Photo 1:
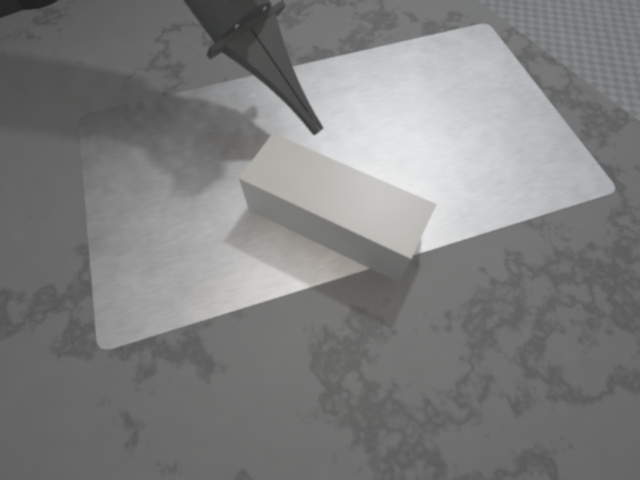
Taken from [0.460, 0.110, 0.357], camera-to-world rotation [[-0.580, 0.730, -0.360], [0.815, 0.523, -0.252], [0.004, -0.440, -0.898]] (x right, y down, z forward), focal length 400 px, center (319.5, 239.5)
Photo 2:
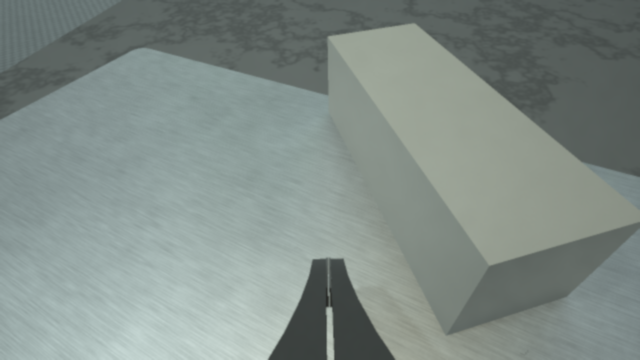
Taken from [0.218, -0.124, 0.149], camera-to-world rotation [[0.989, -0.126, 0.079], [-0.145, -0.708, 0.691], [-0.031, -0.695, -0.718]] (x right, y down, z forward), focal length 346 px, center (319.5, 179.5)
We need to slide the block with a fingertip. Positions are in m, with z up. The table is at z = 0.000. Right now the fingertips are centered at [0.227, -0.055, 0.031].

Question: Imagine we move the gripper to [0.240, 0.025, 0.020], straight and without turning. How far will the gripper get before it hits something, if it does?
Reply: All the way

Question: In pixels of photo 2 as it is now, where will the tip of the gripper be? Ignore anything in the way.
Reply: [328, 147]
